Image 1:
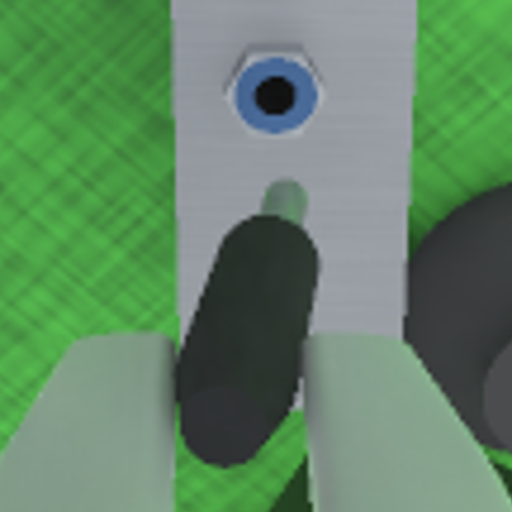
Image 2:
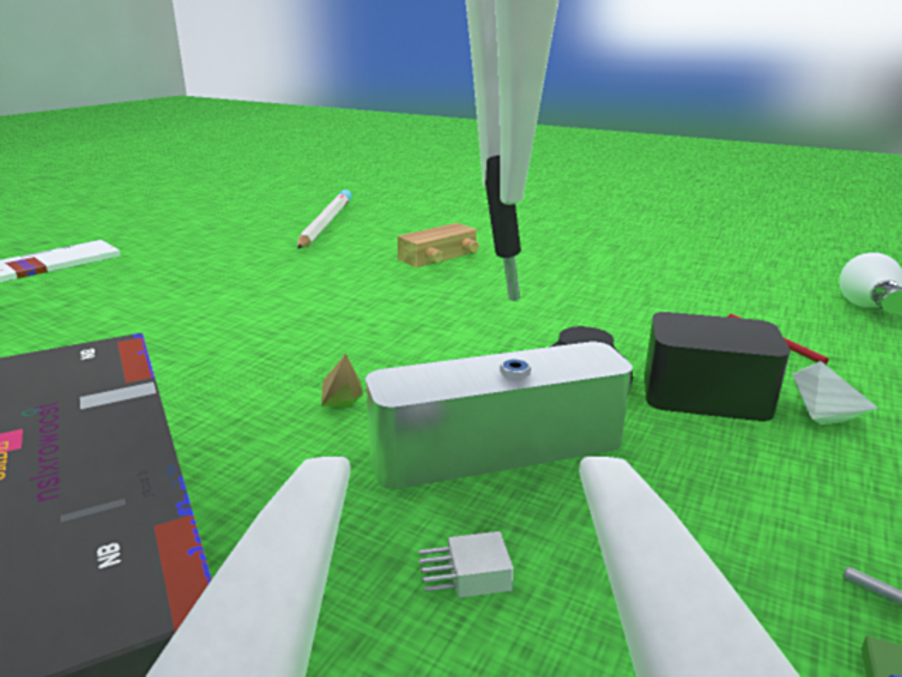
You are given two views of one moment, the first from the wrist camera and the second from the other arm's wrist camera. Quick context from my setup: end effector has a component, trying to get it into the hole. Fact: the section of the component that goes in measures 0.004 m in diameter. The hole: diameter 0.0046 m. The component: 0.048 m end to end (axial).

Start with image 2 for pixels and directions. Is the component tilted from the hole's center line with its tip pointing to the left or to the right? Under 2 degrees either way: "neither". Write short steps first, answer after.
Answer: Tip at (514, 299)
30 mm back along its center line: (503, 216)
If it were straight, that would be at (519, 209)
The difference has a component of 14.9 px to the left
At about 3.28 px/mm, that's 14.9 / 3.28 = 4.5 mm
Its back end leans asin(4.5 / 30) = 9° that way, so its tip points to the right
=> right

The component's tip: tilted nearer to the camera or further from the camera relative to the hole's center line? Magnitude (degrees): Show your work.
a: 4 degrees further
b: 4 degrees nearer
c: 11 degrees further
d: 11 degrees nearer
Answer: If it were straight, the component would be seen about 68° from end-on
It's seen about 57° from end-on
Its back end leans 68 - 57 = 11° nearer to the camera, so its tip points further from the camera
=> c
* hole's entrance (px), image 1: (275, 95)
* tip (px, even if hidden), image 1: (286, 198)
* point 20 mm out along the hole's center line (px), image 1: (283, 189)
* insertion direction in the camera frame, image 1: [0.00, -0.41, 0.91]
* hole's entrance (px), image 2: (515, 365)
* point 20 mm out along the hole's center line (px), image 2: (518, 311)
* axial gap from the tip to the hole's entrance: 24.7 mm
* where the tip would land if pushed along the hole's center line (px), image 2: (511, 365)
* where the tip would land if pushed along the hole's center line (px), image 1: (275, 81)

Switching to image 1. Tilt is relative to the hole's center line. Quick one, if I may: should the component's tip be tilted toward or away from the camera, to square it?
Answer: Toward

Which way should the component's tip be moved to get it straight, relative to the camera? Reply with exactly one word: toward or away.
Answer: toward
